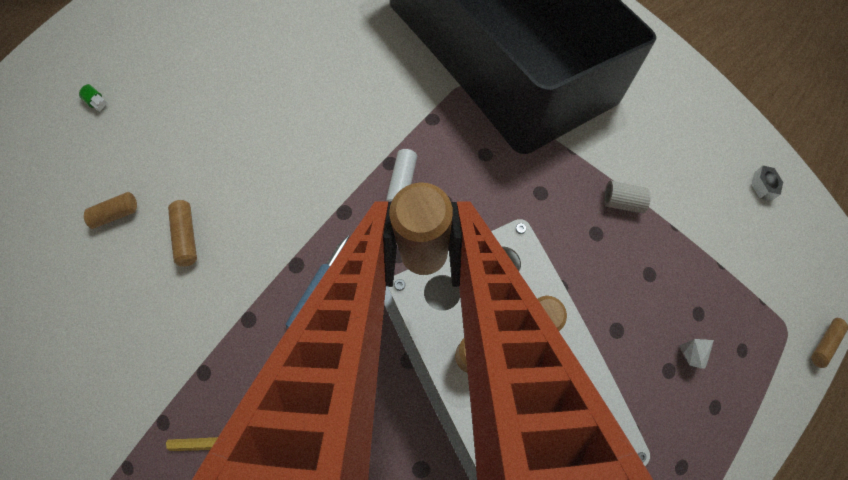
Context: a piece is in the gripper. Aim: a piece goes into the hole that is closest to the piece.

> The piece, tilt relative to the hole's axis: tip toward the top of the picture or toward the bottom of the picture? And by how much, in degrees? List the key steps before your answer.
Tip at (424, 253)
30 mm back along its center line: (422, 228)
If it were straight, that would be at (424, 223)
The difference has a component of 5.2 px toward the bottom of the picture
At about 3.03 px/mm, that's 5.2 / 3.03 = 1.7 mm
Its top leans asin(1.7 / 30) = 3° that way, so its tip points toward the top of the picture
=> 3° up
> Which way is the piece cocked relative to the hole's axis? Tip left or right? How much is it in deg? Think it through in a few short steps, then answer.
Tip at (424, 253)
30 mm back along its center line: (422, 228)
If it were straight, that would be at (424, 223)
The difference has a component of 2.0 px left
At about 3.26 px/mm, that's 2.0 / 3.26 = 0.6 mm
Its top leans asin(0.6 / 30) = 1° that way, so its tip points right
=> 1° right
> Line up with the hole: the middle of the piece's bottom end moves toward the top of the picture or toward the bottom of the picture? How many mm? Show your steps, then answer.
Tip at (424, 253), hole at (442, 292)
Gap along the axis ≈ 53.6 mm
Pushed straight in, it lands at (424, 287)
Its miss has a component of 4.9 px toward the top of the picture
Scale that way ≈ 2.02 px/mm
Offset = 4.9 / 2.02 = 2.4 mm
=> 2.4 mm down
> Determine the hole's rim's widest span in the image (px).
37
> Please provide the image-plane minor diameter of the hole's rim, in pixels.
36
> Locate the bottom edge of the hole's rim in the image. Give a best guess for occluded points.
(442, 310)
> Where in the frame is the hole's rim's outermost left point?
(423, 292)
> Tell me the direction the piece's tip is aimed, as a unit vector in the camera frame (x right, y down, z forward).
[0.02, 0.29, 0.96]
